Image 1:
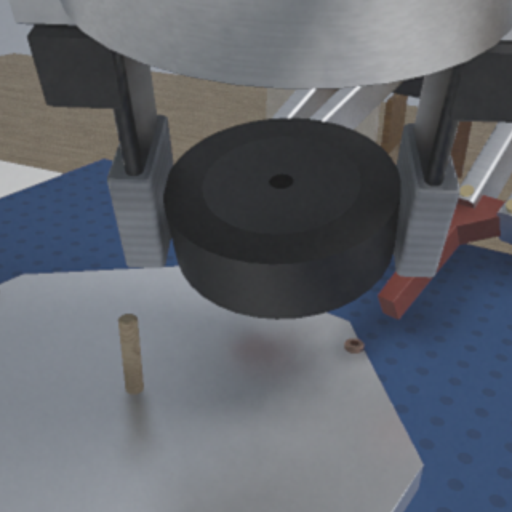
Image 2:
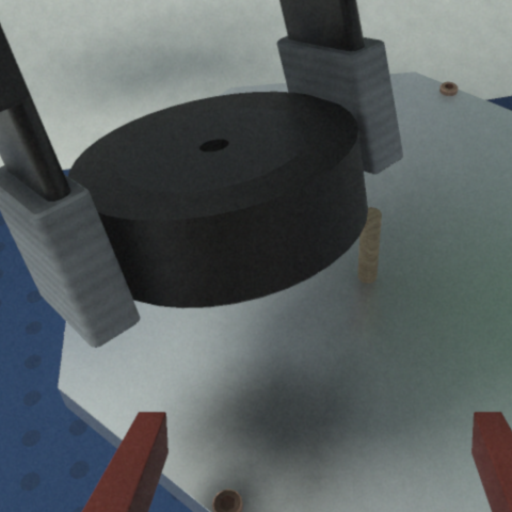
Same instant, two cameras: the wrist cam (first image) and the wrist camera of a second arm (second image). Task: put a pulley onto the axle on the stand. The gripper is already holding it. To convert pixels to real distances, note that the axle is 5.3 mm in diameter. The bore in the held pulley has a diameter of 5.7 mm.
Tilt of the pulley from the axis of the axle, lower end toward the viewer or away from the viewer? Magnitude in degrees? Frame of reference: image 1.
16 degrees away

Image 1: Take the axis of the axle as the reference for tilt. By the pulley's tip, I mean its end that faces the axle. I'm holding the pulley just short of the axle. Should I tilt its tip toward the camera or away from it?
Toward the camera.

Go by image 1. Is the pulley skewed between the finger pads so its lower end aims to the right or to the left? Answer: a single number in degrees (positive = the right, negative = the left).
4

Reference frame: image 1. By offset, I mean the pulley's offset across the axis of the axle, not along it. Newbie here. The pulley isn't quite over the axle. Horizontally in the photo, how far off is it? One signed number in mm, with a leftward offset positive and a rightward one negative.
-41.0 mm

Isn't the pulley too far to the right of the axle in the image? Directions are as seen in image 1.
Yes

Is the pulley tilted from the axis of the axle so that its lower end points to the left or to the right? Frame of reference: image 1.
Right

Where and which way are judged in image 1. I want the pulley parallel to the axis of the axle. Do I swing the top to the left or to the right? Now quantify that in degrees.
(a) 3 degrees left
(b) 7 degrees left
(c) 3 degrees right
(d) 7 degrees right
d

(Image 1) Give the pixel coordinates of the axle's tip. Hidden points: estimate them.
[127, 317]

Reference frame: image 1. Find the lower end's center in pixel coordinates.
[284, 238]

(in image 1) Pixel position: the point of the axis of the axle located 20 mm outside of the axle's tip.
[121, 251]

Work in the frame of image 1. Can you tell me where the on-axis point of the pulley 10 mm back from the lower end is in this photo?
[282, 207]

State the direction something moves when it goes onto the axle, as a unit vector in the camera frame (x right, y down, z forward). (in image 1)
[-0.04, 0.87, 0.49]

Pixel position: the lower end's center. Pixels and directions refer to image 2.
[231, 226]

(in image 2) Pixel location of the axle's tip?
[371, 213]

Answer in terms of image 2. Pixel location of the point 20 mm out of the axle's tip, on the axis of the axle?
[375, 152]

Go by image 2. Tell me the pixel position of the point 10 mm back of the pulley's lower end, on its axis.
[222, 181]

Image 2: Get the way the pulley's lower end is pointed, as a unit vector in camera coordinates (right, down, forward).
[0.13, 0.88, 0.45]

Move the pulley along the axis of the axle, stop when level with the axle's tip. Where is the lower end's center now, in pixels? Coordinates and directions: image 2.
[241, 303]

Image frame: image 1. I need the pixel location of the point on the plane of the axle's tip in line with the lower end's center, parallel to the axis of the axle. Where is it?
[280, 322]

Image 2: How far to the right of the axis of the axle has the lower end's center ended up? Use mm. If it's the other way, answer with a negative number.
-30.9

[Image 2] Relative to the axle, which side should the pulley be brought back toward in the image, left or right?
Right
